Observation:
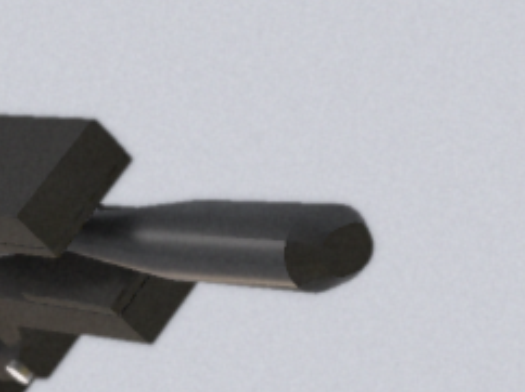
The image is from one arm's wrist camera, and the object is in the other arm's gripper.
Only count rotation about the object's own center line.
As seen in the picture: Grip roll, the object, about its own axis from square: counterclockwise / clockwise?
clockwise
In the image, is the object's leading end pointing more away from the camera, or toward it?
toward
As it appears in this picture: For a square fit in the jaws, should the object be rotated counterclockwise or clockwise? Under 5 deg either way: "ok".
counterclockwise
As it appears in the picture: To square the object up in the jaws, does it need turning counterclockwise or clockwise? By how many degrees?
counterclockwise, 32 deg
